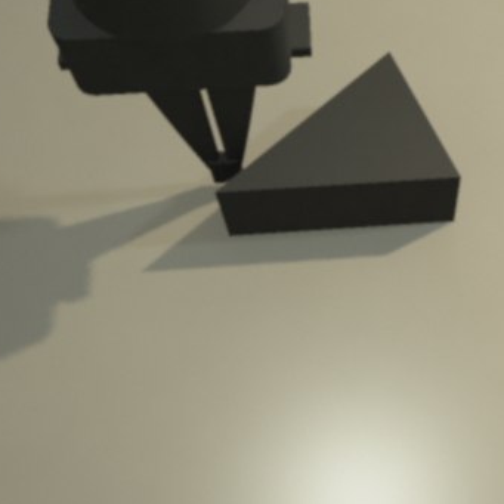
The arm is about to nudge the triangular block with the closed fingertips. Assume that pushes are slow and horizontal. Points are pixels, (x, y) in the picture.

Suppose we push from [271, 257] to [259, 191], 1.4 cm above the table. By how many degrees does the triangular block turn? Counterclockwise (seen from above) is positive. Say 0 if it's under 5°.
-17
